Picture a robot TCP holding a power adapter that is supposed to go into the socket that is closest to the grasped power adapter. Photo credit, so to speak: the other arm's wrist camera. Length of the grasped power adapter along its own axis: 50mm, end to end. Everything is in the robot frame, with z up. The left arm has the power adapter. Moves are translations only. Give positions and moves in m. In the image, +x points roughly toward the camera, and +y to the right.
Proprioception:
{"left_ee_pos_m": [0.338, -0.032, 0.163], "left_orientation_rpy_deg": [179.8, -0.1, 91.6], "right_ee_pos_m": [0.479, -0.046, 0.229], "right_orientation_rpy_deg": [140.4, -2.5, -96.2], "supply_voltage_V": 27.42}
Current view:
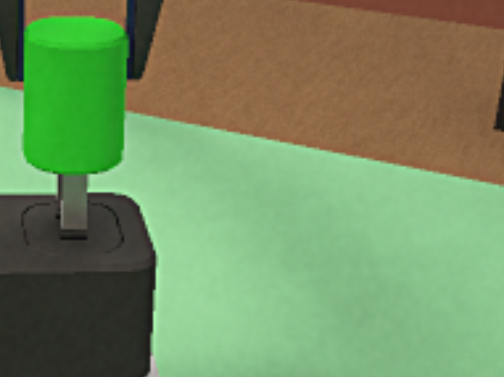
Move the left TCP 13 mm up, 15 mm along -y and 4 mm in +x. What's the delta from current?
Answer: [0.004, -0.015, 0.013]
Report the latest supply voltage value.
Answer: 27.42 V
